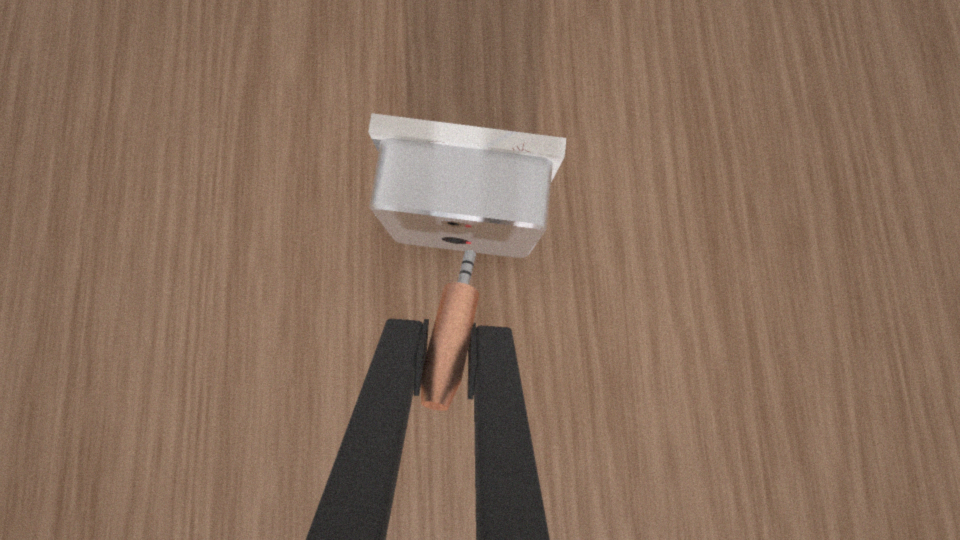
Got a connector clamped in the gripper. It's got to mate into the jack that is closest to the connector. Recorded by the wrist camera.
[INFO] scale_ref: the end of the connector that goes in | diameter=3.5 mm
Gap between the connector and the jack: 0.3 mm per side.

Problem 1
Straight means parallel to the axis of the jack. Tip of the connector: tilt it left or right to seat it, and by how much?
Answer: Left by 5.5°
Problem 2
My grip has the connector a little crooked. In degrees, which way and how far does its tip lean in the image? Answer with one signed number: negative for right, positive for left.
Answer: -5.5°
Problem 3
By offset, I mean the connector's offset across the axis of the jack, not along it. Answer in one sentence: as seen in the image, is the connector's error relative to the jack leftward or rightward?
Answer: Its error is rightward.
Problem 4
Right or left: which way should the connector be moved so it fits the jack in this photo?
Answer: left
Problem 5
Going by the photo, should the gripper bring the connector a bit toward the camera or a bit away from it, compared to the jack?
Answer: A bit away from the camera, 5 mm.
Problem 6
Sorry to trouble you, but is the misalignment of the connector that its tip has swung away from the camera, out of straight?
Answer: Yes
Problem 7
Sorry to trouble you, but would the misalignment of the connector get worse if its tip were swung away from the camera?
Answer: Yes
